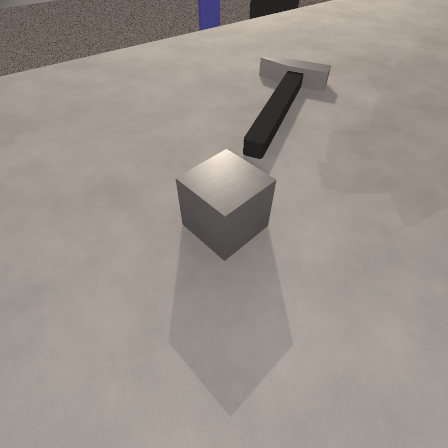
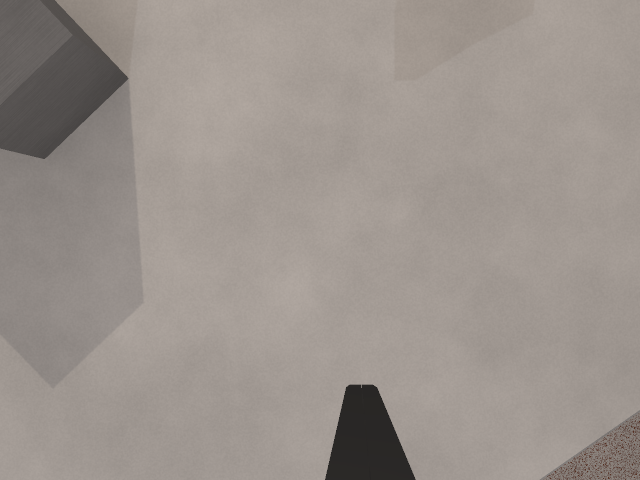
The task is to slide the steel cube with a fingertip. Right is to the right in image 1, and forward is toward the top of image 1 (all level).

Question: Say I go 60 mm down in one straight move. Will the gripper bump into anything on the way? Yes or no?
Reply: No
